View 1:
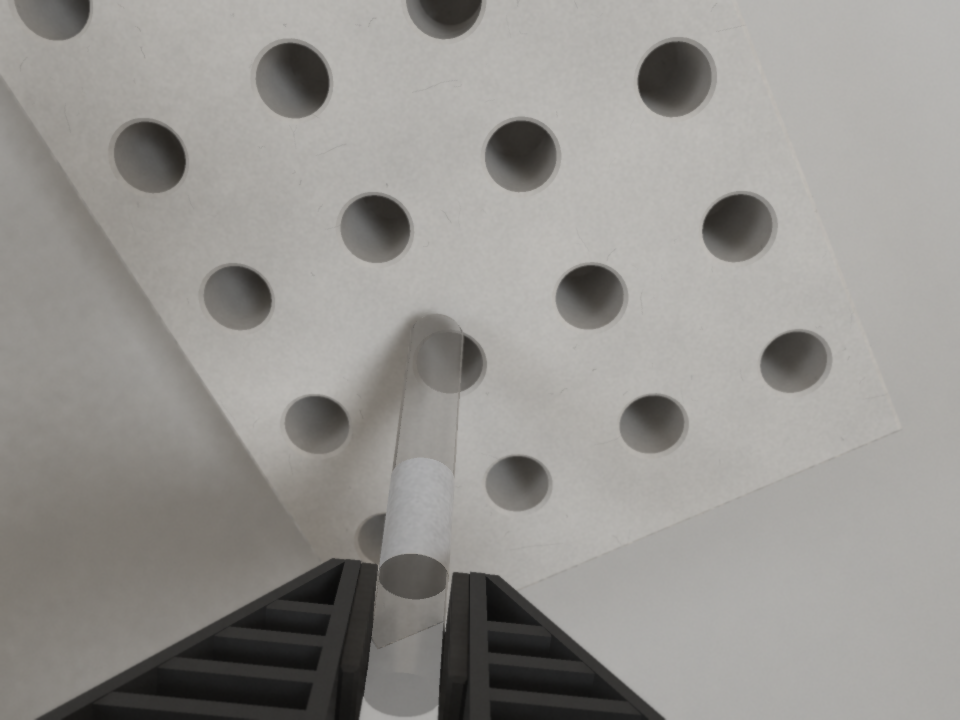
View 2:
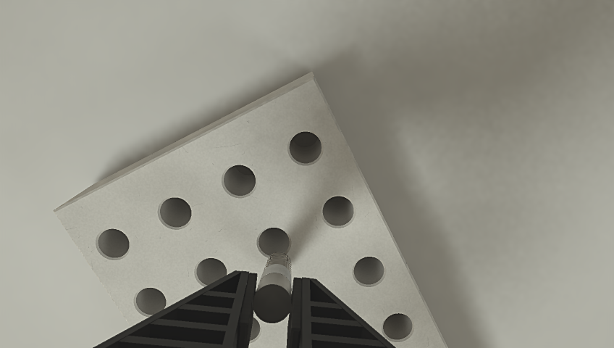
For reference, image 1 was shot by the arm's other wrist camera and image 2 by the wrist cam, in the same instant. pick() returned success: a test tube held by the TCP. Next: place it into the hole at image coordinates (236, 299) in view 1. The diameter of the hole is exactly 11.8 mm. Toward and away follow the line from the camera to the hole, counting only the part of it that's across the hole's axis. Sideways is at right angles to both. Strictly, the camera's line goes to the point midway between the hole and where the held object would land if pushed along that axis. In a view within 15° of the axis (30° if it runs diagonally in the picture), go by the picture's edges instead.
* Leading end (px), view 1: (437,333)
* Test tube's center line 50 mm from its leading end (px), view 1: (415,560)
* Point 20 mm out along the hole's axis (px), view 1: (207,341)
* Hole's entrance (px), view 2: (369,271)
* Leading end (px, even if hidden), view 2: (279,263)
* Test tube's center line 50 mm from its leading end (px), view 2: (274,288)
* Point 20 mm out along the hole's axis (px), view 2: (376,296)
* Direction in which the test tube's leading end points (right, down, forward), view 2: [-0.03, 0.05, 1.00]
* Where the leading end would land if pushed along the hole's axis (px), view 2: (279,260)
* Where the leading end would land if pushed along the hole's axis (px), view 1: (437,326)
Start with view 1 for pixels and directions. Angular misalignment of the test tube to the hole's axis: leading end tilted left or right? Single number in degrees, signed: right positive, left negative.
-5
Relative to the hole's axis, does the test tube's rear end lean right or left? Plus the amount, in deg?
Right, 5 deg
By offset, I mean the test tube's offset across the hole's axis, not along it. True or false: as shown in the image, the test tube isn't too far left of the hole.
True
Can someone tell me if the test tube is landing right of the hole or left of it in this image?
It's landing right of it.
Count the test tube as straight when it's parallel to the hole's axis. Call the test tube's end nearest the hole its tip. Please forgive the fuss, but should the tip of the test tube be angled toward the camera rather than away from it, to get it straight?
No
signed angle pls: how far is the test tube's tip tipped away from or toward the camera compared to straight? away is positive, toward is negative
-16°
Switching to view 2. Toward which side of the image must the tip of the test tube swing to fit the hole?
Right
